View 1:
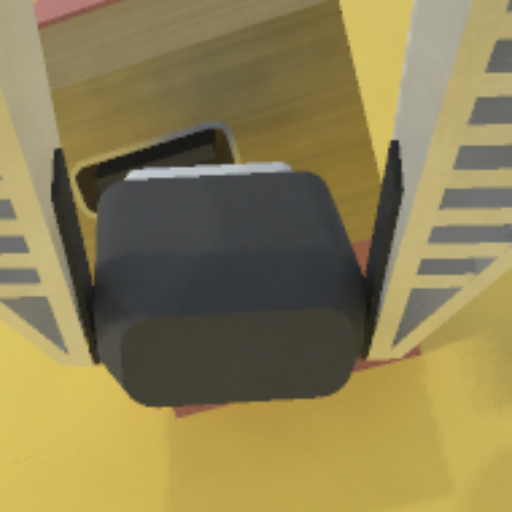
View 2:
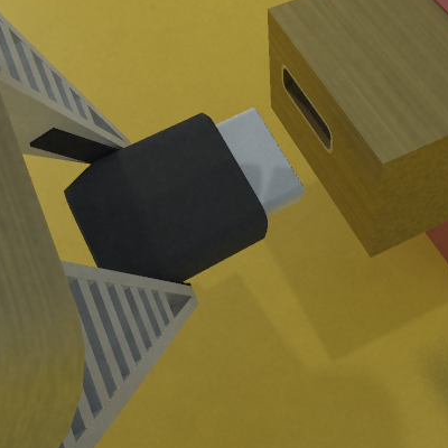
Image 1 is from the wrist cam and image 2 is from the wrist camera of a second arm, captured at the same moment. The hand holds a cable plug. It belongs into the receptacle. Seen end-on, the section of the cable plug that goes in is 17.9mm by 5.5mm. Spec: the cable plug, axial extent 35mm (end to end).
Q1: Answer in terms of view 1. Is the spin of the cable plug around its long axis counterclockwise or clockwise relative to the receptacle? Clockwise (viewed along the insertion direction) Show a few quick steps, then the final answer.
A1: Across its leading end, its midline runs from (125, 194) to (291, 185)
Matched to the receptacle, that would run from (130, 215) to (289, 163)
So it's rolled about 16° clockwise
Final answer: Clockwise
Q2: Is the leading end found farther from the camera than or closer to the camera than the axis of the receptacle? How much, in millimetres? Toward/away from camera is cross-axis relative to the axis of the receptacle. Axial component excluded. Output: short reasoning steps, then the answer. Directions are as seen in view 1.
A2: View 1: leading end at (209, 189), receptacle at (154, 171)
View 2: leading end at (277, 152), receptacle at (306, 107)
Let g be the gap along the axis, d the offset away from view 1's camera, and s the offset to the right in view 1
s ≈ 6.1 mm
In view 1 it looks 1.1 mm out along the axis: 0.39 g + 0.92 d - 0.06 s = 1.1
In view 2 it looks 7.5 mm out along the axis: 0.95 g + 0.3 d - 0.08 s = 7.5
Solving: g = 9.1 mm, d = -2.3 mm
Final answer: 2.3 mm closer
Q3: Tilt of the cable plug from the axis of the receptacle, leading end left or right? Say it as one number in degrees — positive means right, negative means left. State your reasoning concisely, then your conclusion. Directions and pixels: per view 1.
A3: Leading end at (209, 189)
30 mm back along its center line: (232, 328)
If it were straight, that would be at (207, 335)
The difference has a component of 24.8 px right
At about 11.69 px/mm, that's 24.8 / 11.69 = 2.1 mm
Its back end leans asin(2.1 / 30) = 4° that way, so its leading end points left
Final answer: -4
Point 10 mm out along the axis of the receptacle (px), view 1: (150, 208)
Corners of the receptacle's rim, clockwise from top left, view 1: (71, 170), (222, 123), (238, 171), (90, 216)
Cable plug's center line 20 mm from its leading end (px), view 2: (174, 203)
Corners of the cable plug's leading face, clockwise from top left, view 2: (254, 104), (306, 189), (301, 201), (251, 117)
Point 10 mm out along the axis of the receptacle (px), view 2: (257, 127)
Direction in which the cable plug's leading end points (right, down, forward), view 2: [0.85, -0.38, 0.35]
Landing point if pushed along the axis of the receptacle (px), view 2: (323, 133)
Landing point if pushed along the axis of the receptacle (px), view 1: (209, 156)
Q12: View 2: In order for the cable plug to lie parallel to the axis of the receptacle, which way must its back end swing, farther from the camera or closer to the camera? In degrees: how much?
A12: 2° farther
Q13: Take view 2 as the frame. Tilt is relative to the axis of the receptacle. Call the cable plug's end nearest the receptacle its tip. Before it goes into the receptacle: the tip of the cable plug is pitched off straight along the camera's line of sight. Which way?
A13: Away from the lens
